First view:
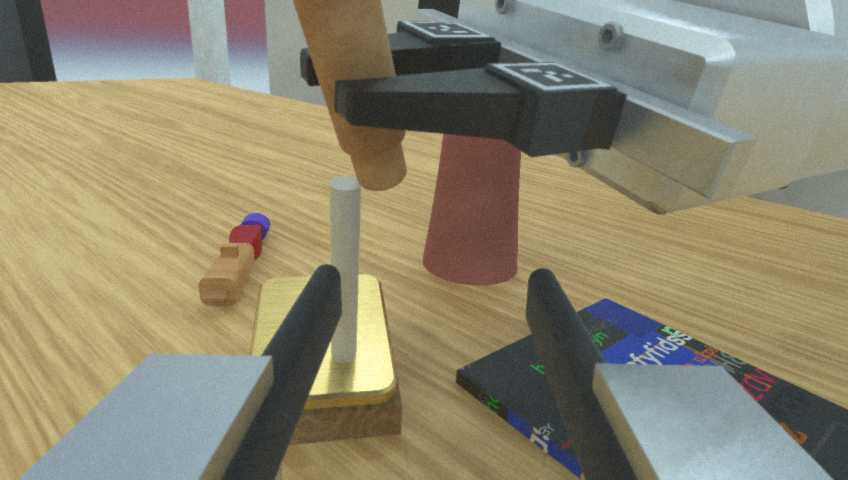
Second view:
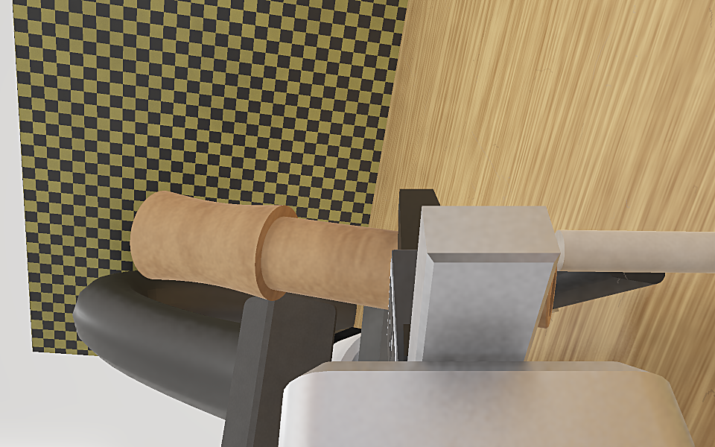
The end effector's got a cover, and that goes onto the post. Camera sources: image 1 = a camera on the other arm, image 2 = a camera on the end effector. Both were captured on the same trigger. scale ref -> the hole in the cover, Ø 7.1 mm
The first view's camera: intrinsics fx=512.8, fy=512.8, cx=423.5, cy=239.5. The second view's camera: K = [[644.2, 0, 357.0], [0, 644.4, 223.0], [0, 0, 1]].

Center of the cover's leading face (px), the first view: (382, 174)

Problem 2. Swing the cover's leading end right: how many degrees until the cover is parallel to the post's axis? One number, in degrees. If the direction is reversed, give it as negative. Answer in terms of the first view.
-14
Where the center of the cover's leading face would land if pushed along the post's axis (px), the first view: (381, 182)
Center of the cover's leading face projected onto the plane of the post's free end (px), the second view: (565, 294)
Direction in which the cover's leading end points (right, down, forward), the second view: [0.93, 0.12, -0.36]
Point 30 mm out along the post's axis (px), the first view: (346, 37)

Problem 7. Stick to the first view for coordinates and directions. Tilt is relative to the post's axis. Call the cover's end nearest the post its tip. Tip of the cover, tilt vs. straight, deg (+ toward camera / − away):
-16°

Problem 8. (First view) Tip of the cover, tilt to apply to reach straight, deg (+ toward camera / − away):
16°
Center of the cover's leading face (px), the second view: (552, 294)
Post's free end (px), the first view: (345, 183)
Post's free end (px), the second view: (558, 250)

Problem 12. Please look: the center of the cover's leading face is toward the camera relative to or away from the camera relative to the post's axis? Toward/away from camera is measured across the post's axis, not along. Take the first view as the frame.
Away
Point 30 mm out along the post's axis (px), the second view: (376, 248)
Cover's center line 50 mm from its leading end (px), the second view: (275, 252)
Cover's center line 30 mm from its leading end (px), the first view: (349, 47)
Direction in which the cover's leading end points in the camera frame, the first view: [0.13, 0.64, 0.76]

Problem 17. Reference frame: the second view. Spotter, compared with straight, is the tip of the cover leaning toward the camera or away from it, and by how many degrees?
Toward the camera, 20°

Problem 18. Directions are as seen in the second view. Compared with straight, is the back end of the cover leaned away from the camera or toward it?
Away from the camera
